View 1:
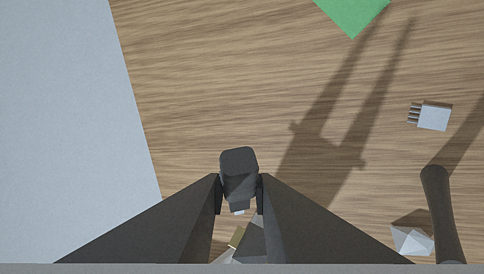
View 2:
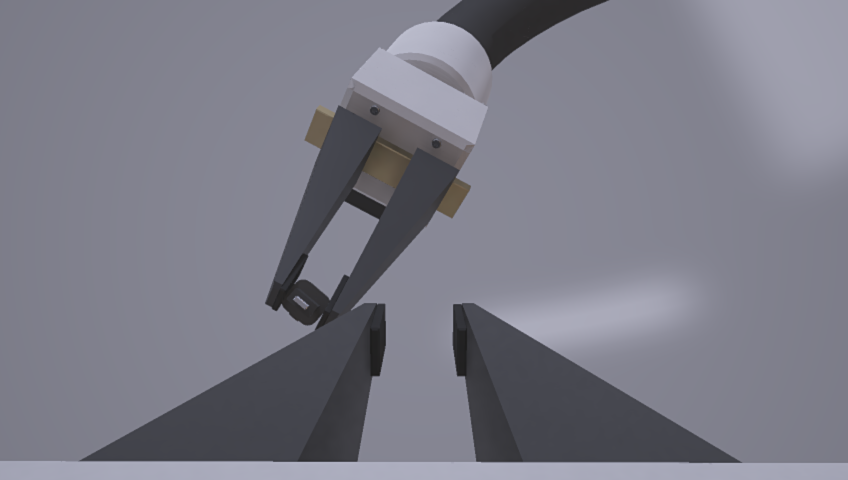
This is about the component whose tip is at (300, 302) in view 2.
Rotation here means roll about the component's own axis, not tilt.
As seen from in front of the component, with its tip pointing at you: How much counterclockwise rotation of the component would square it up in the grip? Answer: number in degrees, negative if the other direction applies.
13.1
